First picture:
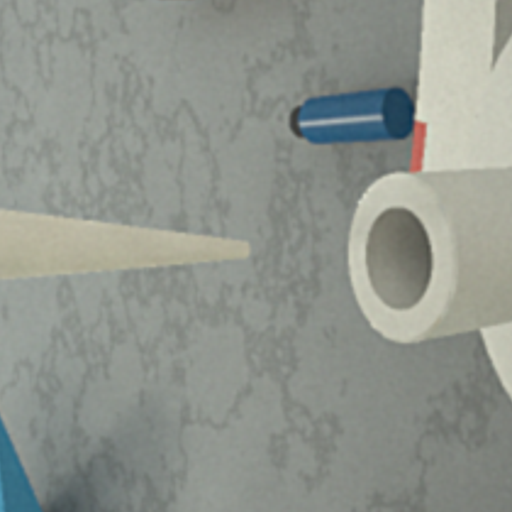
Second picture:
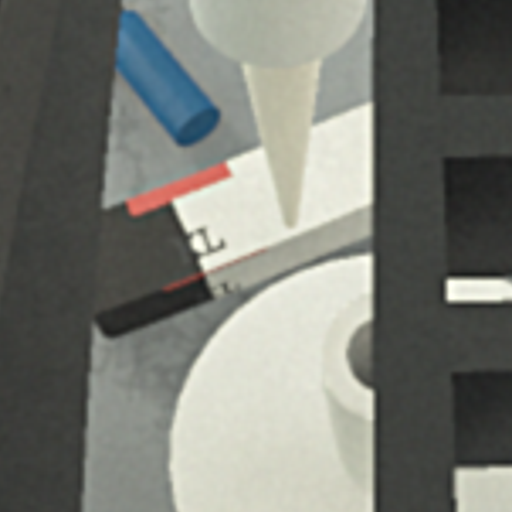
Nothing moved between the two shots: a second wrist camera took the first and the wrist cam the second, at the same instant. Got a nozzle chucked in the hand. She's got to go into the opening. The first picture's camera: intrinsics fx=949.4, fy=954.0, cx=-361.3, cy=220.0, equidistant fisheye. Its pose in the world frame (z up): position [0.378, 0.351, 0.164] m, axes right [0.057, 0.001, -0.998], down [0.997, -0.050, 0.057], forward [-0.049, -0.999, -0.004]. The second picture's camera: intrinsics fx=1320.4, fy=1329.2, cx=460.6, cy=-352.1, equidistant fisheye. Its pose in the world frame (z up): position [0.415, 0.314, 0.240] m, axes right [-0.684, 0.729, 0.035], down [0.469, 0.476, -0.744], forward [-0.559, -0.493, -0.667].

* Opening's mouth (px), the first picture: [398, 258]
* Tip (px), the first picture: [245, 249]
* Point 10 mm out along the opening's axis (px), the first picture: [328, 266]
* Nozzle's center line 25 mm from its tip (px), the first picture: [46, 245]
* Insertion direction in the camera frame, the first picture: [1.00, -0.06, 0.00]
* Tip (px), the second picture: [290, 221]
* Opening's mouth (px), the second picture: [390, 354]
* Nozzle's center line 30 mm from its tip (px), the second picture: [281, 75]
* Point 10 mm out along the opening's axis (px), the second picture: [389, 326]
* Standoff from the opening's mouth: 7.2 mm
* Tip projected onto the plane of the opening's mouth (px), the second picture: [295, 245]
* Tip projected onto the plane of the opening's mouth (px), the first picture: [292, 245]
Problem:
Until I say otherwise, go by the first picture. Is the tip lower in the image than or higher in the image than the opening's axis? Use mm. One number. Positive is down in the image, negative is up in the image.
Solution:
-2.5
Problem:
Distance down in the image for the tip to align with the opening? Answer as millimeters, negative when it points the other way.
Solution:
2.5
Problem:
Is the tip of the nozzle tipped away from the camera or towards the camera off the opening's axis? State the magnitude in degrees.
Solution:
Towards, 2°
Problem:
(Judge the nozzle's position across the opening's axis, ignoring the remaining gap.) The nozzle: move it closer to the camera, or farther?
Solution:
Closer
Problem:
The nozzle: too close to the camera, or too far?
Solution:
Too far
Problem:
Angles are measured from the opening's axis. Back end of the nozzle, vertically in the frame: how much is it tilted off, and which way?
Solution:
5°, up
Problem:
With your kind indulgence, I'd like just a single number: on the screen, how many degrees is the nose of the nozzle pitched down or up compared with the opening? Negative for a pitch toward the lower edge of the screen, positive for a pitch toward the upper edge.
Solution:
-5°
